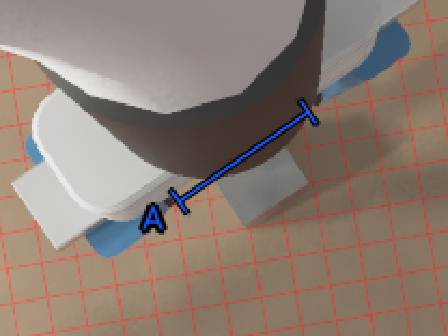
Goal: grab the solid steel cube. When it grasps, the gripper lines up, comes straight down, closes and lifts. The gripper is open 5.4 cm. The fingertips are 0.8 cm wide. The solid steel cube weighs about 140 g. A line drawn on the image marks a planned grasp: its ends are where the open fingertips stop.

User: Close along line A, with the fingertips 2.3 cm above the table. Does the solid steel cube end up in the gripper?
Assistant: Yes.
